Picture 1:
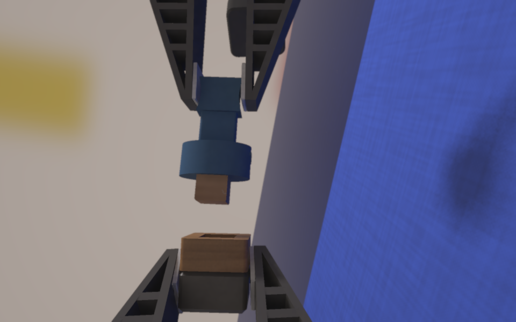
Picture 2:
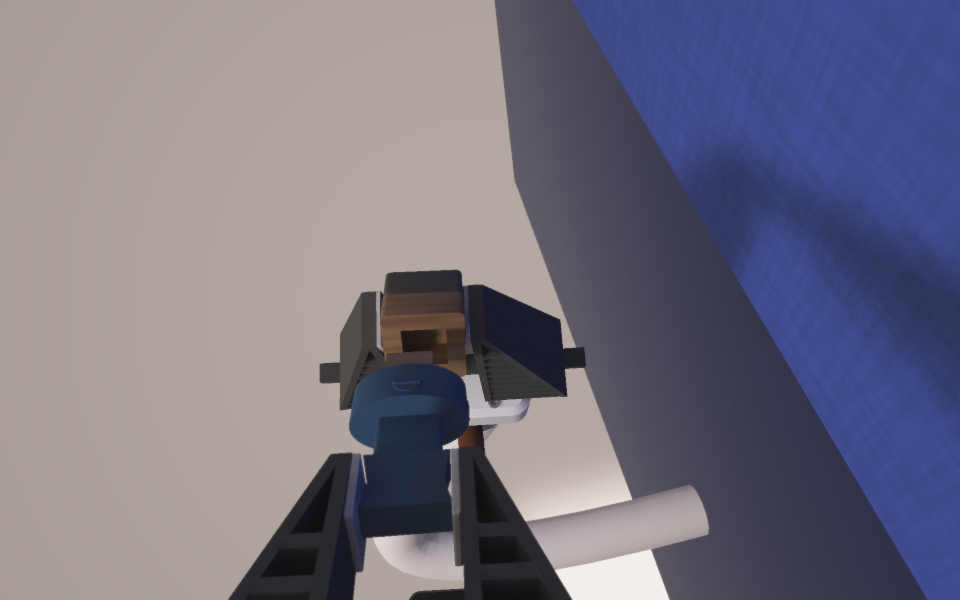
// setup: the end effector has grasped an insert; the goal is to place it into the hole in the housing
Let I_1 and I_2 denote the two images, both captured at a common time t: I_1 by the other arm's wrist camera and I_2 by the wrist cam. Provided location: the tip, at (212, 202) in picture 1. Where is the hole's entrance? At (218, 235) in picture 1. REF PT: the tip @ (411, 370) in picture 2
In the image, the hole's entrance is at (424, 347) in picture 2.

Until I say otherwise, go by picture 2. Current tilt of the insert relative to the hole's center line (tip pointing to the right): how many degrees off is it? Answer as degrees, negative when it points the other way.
-1
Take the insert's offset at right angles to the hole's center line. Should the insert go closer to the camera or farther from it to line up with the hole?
Farther
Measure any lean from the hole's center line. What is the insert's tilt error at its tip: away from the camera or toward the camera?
The tip is off by 7° away from the camera.
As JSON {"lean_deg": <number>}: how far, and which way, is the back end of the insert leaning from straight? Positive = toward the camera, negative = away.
{"lean_deg": 7}
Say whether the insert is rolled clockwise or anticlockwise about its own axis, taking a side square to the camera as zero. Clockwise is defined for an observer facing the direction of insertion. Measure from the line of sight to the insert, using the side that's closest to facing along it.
Anticlockwise
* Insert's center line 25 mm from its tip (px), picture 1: (217, 140)
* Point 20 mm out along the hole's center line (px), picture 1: (220, 181)
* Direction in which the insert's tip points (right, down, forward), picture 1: [-0.05, 0.97, -0.25]
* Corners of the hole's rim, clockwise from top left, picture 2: (400, 330), (446, 328), (447, 363), (404, 365)
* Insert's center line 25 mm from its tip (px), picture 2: (409, 431)
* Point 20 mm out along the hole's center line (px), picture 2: (423, 396)
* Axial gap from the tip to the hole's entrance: 12.2 mm
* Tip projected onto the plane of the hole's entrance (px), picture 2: (412, 341)
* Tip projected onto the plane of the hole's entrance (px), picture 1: (211, 235)
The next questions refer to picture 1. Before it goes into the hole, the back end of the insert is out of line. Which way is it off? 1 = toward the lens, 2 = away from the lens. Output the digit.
2
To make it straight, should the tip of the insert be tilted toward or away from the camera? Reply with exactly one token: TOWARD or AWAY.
AWAY
